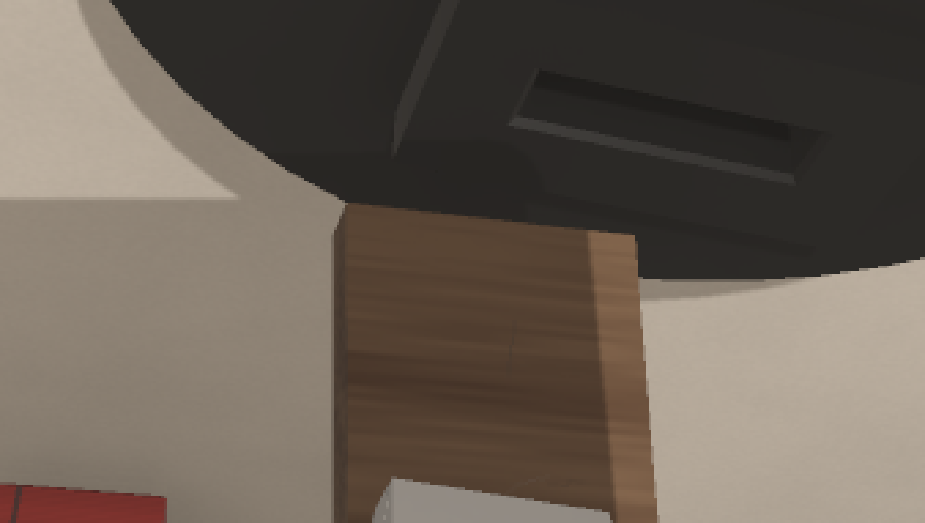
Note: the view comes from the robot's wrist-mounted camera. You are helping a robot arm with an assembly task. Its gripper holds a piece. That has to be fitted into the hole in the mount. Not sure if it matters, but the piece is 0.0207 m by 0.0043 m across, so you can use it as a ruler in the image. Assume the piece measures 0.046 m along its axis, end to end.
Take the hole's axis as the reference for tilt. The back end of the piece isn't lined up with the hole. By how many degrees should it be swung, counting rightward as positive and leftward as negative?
-3.4°
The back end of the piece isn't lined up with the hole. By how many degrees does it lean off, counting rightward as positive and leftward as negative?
+3.4°
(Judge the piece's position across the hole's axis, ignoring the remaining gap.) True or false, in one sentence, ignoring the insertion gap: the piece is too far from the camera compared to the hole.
False, it is not too far from the camera.
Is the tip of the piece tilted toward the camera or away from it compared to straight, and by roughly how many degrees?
Toward the camera, 6.0°
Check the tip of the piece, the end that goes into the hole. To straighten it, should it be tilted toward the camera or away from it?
Away from it
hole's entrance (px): (670, 129)
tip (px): (485, 232)
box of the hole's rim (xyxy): [516, 75, 824, 180]
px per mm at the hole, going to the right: 13.7
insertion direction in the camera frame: [0.03, -0.85, 0.53]
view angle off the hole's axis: 51.6°
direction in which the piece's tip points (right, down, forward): [-0.04, -0.90, 0.44]
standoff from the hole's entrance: 10.4 mm
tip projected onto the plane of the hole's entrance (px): (489, 115)
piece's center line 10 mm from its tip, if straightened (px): (480, 354)
